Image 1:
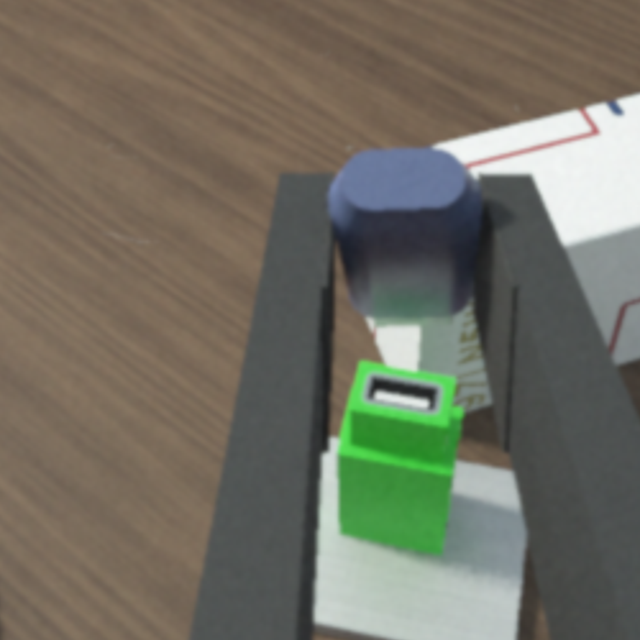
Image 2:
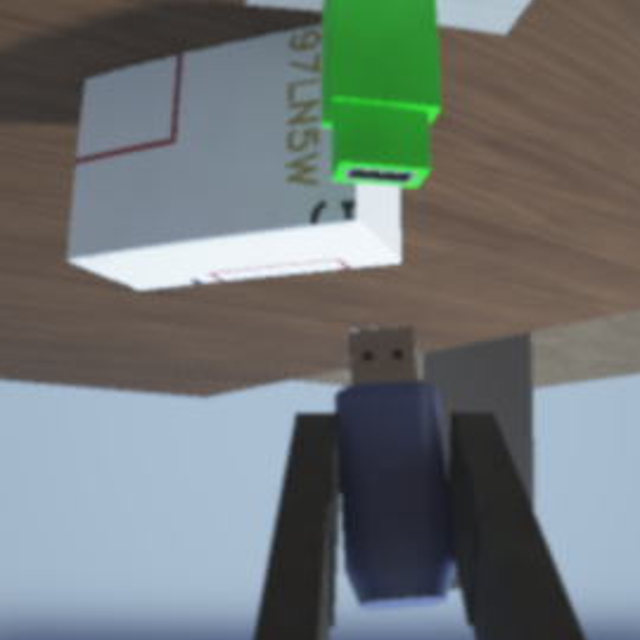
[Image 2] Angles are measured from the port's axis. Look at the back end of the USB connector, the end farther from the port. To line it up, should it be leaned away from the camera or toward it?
Away
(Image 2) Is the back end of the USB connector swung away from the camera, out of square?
No
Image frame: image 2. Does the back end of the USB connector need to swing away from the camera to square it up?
Yes
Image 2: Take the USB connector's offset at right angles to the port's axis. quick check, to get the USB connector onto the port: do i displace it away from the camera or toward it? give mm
away from the camera, 6 mm
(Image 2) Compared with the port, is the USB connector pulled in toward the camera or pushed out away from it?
Pulled in
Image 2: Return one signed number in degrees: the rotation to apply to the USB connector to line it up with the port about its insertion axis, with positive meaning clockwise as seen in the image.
11.9
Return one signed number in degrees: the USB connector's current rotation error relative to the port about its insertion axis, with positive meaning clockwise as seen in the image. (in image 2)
-11.9
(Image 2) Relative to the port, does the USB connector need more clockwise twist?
Yes.
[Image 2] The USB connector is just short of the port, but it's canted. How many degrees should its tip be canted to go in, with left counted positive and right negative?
-4.2°
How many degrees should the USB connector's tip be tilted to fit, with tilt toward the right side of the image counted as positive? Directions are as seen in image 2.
4.2°
